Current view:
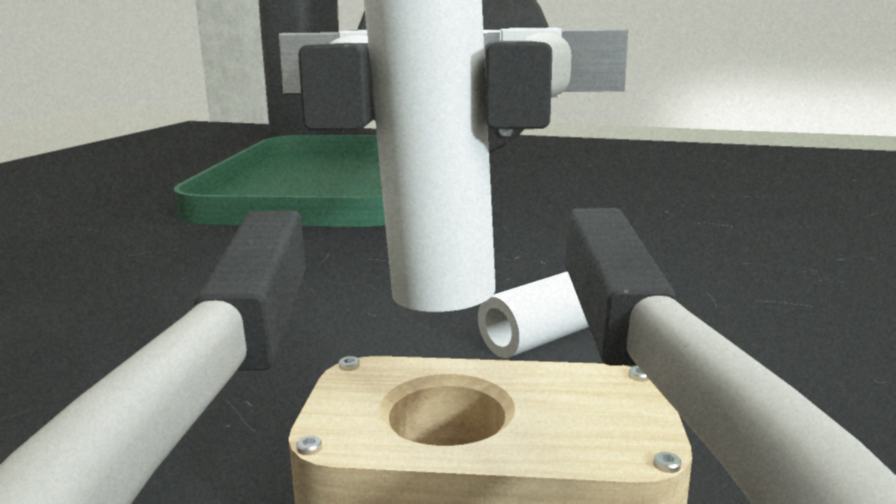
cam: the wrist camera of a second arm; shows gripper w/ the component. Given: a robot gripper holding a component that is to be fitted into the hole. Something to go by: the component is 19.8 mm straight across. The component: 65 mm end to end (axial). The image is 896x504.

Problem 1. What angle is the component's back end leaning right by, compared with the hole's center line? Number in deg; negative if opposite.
-3
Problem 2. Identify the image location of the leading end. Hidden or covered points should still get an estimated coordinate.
(443, 290)
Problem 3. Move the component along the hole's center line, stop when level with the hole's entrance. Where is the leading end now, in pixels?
(445, 417)
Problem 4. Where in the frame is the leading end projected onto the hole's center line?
(444, 283)
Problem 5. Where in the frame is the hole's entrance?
(446, 406)
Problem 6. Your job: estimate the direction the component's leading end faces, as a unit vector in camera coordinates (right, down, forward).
[0.06, 0.95, 0.32]
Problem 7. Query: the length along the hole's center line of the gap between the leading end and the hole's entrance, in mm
27.9
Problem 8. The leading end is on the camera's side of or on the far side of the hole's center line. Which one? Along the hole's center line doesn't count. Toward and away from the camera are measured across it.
camera's side
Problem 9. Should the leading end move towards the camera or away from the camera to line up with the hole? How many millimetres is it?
4.1 mm away
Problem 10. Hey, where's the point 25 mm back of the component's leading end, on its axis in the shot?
(434, 162)
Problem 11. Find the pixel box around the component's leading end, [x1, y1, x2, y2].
[392, 272, 494, 311]
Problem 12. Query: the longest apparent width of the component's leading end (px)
103
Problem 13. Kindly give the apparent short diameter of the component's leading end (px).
38
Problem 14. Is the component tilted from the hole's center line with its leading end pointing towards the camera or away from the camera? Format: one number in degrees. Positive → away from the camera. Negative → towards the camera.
0
